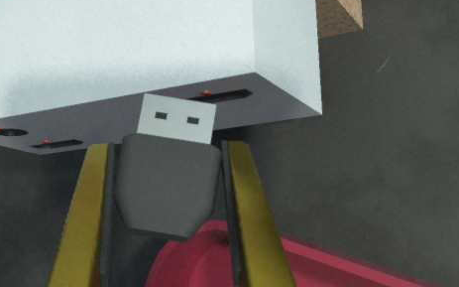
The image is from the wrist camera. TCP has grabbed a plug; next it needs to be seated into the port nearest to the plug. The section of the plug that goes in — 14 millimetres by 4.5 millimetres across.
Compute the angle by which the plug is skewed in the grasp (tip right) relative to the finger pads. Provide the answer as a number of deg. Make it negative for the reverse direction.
+10.4
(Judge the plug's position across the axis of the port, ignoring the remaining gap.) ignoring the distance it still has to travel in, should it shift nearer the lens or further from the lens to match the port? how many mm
further from the lens, 12.0 mm
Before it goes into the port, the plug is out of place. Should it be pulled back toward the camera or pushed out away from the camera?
Pushed out
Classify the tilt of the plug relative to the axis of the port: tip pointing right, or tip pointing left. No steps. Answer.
Right
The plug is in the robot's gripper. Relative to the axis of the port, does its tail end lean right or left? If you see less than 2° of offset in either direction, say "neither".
Left
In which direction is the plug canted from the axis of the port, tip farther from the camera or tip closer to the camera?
Farther
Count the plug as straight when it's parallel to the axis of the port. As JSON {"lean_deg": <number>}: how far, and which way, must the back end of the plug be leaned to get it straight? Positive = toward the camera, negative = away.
{"lean_deg": -11.4}
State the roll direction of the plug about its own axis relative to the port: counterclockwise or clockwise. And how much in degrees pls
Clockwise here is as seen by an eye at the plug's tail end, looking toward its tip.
Clockwise, 29.4°
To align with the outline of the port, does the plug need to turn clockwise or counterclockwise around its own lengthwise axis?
Counterclockwise
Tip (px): [180, 103]
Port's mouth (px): [216, 97]
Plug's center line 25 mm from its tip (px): [158, 225]
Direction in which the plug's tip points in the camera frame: [0.17, -0.93, 0.34]
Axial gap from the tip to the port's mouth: 0.40 cm
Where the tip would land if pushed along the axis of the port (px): [179, 83]
